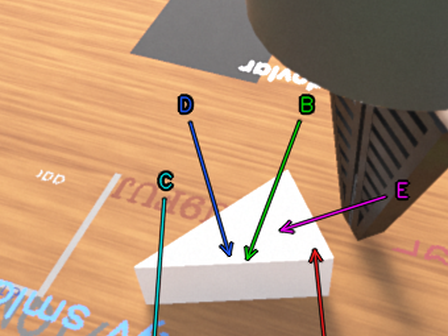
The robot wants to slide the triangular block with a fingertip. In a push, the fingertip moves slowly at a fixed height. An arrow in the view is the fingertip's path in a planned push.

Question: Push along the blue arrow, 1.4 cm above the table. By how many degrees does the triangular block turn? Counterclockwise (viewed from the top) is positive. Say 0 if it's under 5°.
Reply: 26
